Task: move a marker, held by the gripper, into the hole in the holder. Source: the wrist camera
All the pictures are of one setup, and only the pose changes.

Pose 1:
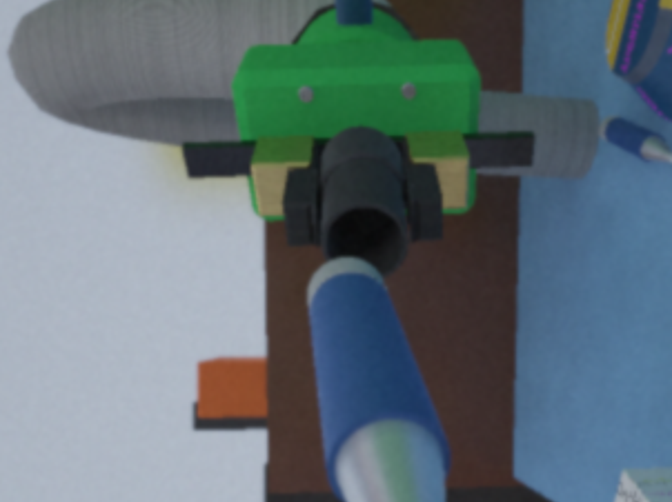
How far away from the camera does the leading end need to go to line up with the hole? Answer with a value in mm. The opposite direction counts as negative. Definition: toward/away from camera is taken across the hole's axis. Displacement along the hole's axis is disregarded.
1.9
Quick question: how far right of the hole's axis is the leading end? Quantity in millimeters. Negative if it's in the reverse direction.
-4.8
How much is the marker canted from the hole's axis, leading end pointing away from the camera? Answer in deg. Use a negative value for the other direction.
10.5
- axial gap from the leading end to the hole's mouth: 29.2 mm

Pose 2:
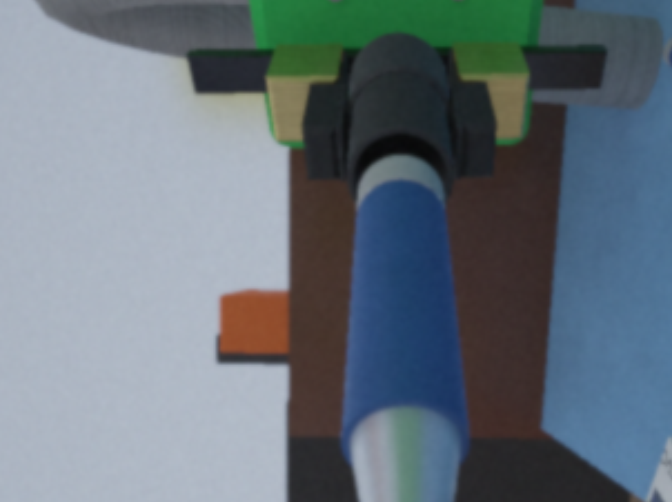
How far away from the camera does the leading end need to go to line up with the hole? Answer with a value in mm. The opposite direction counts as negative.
0.0
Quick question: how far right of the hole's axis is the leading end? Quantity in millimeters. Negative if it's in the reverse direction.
0.0
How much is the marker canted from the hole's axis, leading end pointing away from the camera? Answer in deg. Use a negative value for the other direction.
0.0
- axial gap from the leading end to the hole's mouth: 6.3 mm

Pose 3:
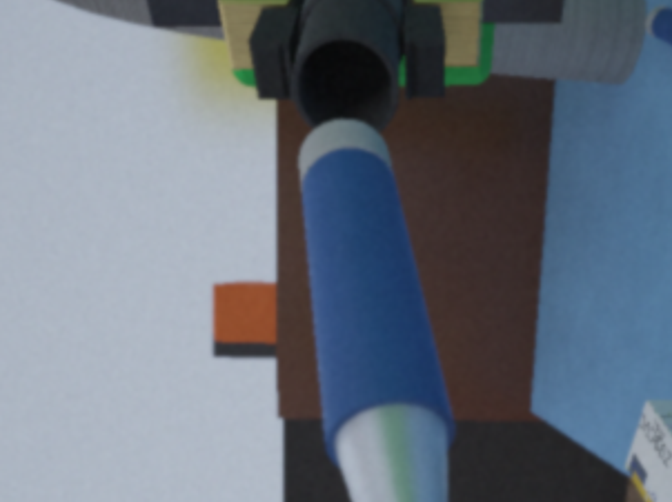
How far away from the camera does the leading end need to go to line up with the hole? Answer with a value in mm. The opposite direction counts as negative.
-5.5
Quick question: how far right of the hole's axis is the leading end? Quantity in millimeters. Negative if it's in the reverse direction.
1.3
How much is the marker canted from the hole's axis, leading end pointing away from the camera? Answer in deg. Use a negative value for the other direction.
-4.2
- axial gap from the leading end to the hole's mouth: 20.9 mm

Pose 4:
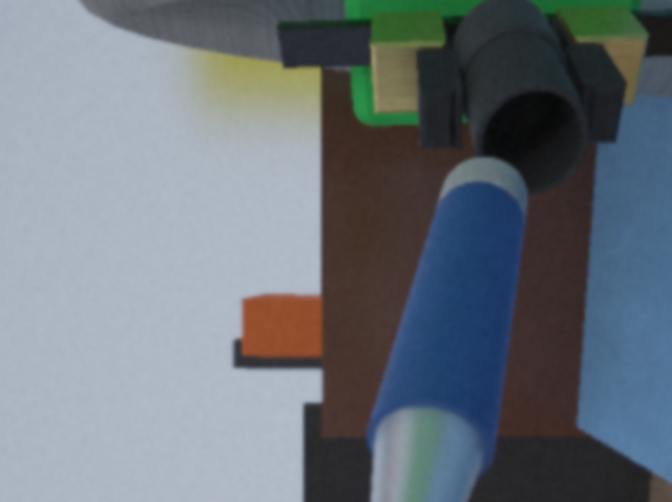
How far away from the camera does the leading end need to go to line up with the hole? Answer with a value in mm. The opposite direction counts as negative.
-6.1
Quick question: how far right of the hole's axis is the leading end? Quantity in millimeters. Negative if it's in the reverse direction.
-12.1
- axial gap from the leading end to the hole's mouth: 4.2 mm

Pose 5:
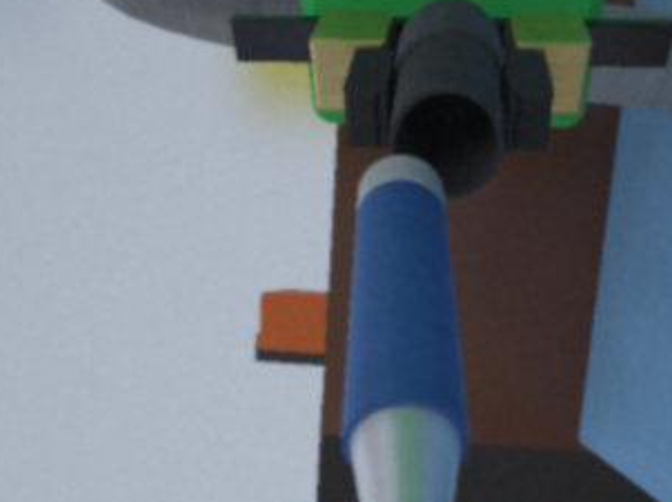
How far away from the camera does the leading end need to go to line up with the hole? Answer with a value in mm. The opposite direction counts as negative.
-11.0
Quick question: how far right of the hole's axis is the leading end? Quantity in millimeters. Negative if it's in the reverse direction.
-8.6
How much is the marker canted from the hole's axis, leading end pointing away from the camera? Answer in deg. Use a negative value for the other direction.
-0.4
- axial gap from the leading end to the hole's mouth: 0.7 mm

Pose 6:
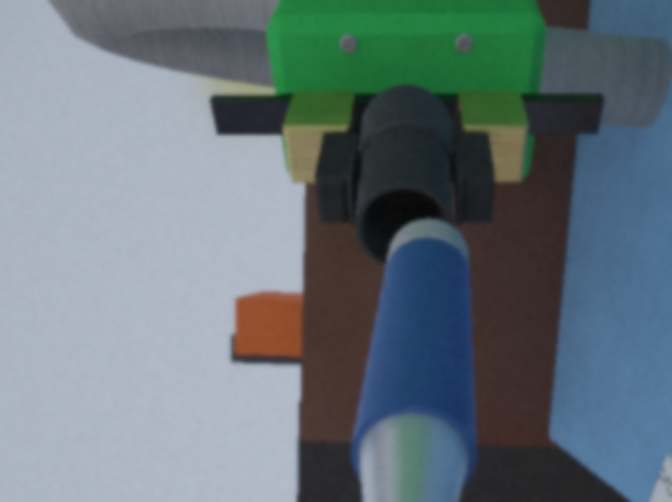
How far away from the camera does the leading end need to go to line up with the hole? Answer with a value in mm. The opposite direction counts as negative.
-0.3
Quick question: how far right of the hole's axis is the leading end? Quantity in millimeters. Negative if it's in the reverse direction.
5.7
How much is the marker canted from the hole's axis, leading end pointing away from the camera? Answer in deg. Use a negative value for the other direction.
9.8
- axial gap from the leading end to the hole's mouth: 11.1 mm

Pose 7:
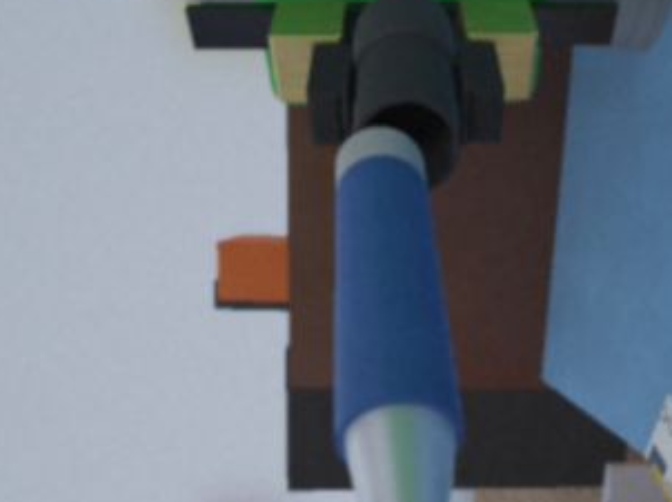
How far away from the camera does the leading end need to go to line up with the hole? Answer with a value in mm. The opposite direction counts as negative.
1.7
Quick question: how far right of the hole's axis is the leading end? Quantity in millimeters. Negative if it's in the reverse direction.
-5.9
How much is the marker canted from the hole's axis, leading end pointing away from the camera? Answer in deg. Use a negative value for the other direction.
0.5
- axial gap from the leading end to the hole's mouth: 10.1 mm

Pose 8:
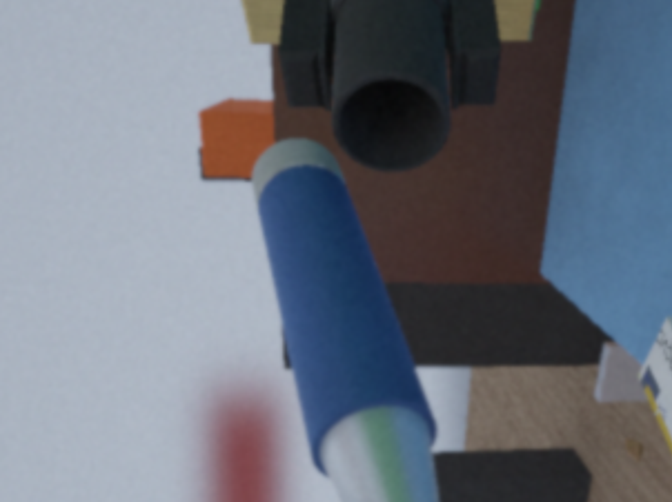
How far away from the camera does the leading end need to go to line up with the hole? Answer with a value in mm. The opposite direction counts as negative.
-10.5
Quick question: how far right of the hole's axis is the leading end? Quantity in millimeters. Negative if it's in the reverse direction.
-18.7
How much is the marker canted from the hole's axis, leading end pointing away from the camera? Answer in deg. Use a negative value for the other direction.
13.4
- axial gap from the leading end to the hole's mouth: 5.1 mm
